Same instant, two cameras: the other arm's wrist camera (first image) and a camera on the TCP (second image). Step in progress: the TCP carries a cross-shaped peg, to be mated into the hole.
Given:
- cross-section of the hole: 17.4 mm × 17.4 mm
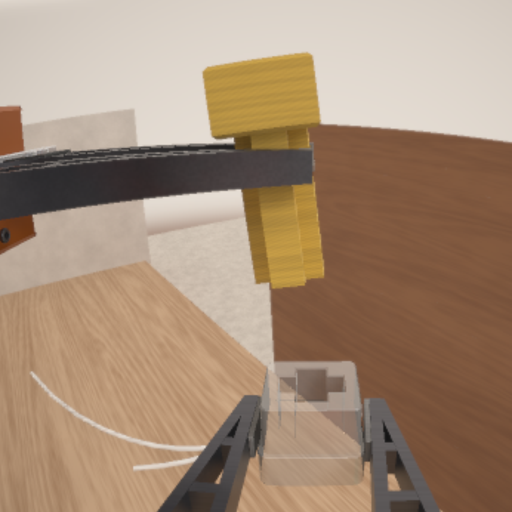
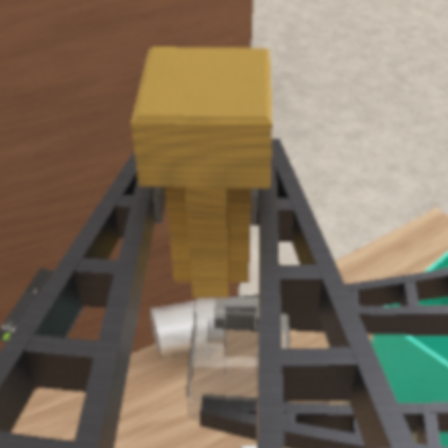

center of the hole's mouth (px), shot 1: x=311, y=383
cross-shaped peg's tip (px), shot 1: x=290, y=275
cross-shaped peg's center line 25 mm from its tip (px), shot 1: x=277, y=178
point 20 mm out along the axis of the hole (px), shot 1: x=310, y=313
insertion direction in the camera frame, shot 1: [0.02, 0.92, 0.38]
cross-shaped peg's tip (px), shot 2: x=212, y=269
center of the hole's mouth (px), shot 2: x=240, y=330
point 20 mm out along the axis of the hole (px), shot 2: x=241, y=278
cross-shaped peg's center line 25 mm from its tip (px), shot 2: x=209, y=192
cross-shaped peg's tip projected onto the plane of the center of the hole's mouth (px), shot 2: x=214, y=344
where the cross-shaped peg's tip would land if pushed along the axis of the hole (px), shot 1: x=293, y=371
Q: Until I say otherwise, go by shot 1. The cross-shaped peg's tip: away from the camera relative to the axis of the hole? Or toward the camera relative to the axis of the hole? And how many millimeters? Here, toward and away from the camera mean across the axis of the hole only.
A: 6.9 mm away
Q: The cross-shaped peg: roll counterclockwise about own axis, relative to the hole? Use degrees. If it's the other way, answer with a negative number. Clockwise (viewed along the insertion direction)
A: -1
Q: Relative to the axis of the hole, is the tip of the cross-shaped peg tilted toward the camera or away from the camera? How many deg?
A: 0 degrees
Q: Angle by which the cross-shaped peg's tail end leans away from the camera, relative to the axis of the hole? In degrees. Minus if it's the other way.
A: 0
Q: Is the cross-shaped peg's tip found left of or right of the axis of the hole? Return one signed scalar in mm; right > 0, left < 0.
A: -4.7
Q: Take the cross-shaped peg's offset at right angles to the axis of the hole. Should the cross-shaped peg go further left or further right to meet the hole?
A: right
